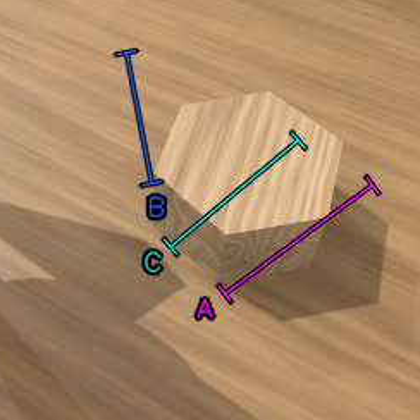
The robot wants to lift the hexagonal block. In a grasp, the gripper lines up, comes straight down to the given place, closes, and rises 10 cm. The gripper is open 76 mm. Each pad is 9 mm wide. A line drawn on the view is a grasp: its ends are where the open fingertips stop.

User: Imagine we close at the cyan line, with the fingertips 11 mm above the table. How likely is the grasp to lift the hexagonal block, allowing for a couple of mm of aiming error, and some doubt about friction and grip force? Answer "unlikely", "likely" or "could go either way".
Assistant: likely
